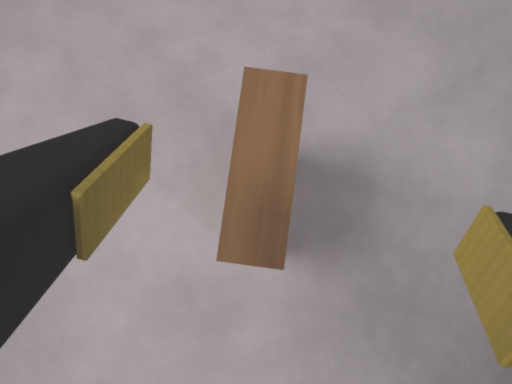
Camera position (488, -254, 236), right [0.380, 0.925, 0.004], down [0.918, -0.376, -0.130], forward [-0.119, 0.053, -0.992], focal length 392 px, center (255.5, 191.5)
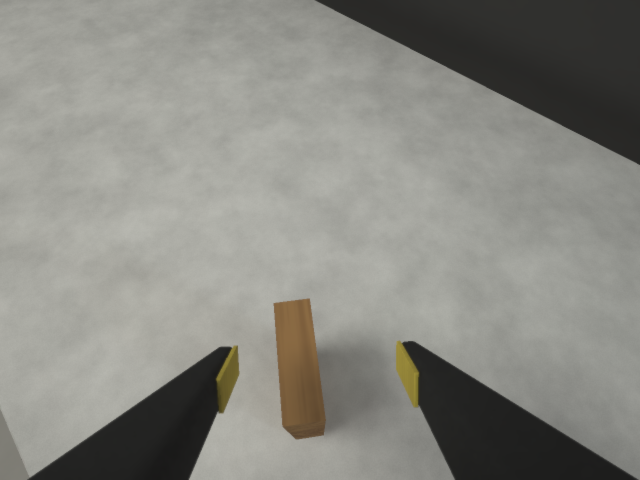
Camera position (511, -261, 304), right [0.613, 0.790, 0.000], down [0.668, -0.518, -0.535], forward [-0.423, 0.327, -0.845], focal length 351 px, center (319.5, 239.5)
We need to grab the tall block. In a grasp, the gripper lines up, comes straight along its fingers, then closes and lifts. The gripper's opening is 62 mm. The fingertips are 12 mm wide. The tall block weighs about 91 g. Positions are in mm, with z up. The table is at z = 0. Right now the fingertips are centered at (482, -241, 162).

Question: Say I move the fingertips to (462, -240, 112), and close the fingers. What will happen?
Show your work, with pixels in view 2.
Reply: Open fingertips: (238, 350) and (352, 347)
Their height above the table: 112 mm
Way in: clear.
The fingers overlap it by 9 mm from their tips.
Width at the pads: 22 mm
Once gripped, the pads press on it head-on.
Weight: about 91 g
Center of mass: (302, 378)
The pads can hold that.
Answer: It's held firmly, and lifts cleanly.
